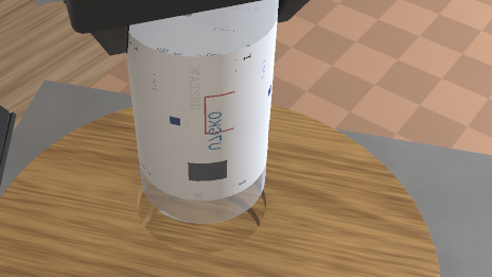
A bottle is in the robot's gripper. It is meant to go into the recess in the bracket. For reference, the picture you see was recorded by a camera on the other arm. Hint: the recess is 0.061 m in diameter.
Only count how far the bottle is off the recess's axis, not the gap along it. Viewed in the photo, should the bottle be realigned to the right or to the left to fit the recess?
Left
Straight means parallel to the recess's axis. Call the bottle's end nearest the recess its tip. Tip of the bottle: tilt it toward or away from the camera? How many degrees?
Away, 2°
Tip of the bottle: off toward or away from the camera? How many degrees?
Toward, 2°
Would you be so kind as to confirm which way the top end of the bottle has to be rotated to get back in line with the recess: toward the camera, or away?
Toward
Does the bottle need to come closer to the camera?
Yes.
